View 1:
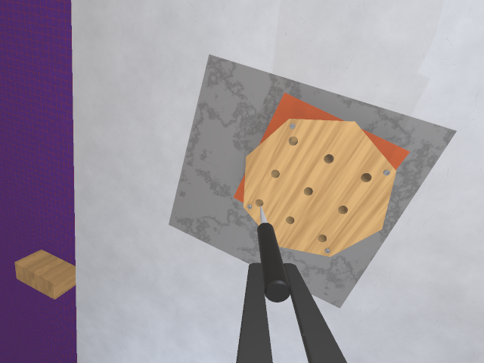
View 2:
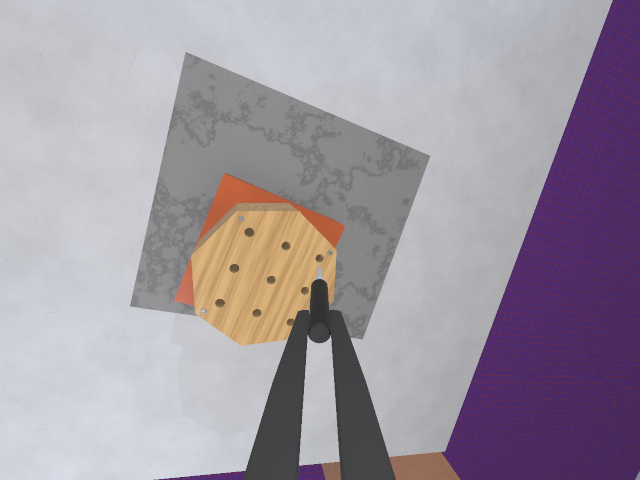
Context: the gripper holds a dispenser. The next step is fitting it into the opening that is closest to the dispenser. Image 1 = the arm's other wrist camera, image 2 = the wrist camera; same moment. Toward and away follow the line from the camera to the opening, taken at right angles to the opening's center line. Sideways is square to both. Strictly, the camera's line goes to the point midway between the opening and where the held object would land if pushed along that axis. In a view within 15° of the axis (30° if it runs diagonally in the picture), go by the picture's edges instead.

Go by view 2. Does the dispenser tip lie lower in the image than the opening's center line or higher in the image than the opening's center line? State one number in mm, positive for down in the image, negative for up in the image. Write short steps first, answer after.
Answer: Tip at (319,265), opening at (319,258)
Gap along the axis ≈ 14.3 mm
Pushed straight in, it lands at (315,260)
Its miss has a component of 1.8 px down in the image
Scale that way ≈ 0.93 px/mm
Offset = 1.8 / 0.93 = 1.9 mm
So: 1.9

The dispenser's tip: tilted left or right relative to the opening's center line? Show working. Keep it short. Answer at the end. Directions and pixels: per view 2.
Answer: Tip at (319,265)
50 mm back along its center line: (319,287)
If it were straight, that would be at (336,286)
The difference has a component of 16.1 px left
At about 1.21 px/mm, that's 16.1 / 1.21 = 13.3 mm
Its rear end leans asin(13.3 / 50) = 15° that way, so its tip points right
So: right

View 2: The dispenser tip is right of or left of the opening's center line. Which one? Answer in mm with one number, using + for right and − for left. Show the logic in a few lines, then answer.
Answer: Tip at (319,265), opening at (319,258)
Gap along the axis ≈ 14.3 mm
Pushed straight in, it lands at (315,260)
Its miss has a component of 4.1 px left
Scale that way ≈ 0.95 px/mm
Offset = 4.1 / 0.95 = 4.3 mm
So: -4.3

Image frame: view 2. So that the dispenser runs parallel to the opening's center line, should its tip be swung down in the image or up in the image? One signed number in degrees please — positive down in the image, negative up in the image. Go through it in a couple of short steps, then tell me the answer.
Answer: Tip at (319,265)
50 mm back along its center line: (319,287)
If it were straight, that would be at (336,286)
The difference has a component of 0.0 px up in the image
At about 1.16 px/mm, that's 0.0 / 1.16 = 0.0 mm
Its rear end leans asin(0.0 / 50) = 0° that way
So: 0
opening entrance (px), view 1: (259,203)
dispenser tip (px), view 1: (260,206)
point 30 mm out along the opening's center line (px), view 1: (253,213)
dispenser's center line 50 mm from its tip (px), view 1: (265,230)
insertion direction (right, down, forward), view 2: [-0.27, -0.24, 0.93]
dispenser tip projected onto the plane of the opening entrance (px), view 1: (263,201)

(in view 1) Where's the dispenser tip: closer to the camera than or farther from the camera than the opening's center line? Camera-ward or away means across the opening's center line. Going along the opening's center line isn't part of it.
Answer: closer

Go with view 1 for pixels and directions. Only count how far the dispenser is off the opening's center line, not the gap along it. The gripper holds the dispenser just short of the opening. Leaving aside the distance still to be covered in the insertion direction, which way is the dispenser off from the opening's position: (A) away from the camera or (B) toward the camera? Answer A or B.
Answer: B
